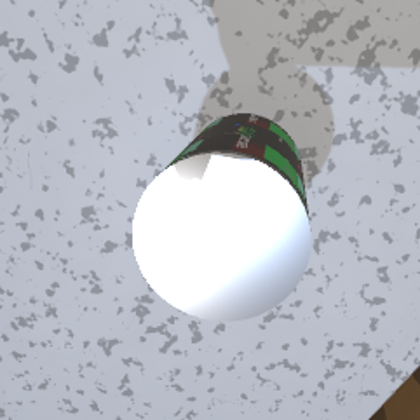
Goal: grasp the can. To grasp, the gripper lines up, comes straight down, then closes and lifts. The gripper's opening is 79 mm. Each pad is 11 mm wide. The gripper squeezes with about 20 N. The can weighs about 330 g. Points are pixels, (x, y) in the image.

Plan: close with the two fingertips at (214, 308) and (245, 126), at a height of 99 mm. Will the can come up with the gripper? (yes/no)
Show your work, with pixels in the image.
Way in: clear.
The fingers overlap it by 23 mm from their tips.
Width at the pads: 65 mm
Once gripped, the pads press on it head-on.
Weight: about 330 g
Center of mass: (236, 198), 2 mm horizontally from the middle of where it's gripped
The pads can hold that.
Answer: yes
